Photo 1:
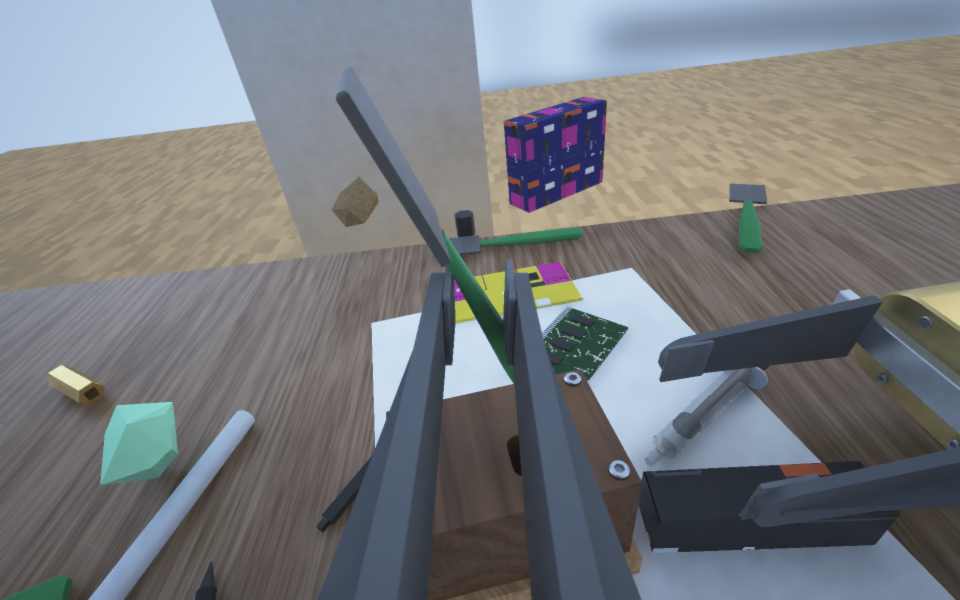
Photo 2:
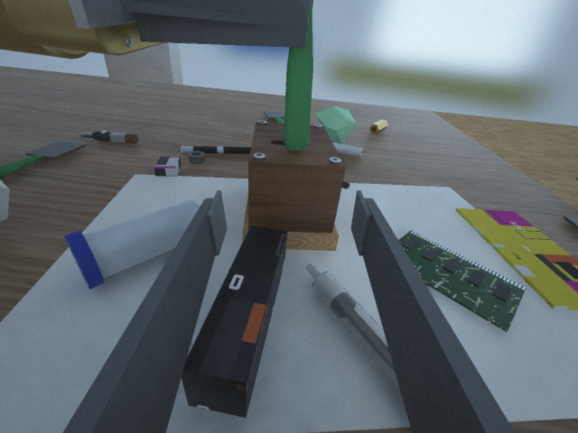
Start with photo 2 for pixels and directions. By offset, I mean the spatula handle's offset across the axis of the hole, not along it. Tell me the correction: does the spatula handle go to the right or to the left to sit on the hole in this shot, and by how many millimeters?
To the left, 8 millimeters
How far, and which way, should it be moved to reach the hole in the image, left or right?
8 mm left
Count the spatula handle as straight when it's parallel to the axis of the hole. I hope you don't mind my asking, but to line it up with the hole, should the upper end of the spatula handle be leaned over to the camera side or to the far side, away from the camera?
Camera side
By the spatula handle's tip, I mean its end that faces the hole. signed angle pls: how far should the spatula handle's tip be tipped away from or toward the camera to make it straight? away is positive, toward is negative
+19°
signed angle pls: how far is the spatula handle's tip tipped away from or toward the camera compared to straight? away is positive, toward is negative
-19°
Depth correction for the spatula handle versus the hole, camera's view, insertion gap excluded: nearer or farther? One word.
farther
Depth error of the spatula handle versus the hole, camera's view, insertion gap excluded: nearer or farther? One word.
nearer
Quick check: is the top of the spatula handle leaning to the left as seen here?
Yes.
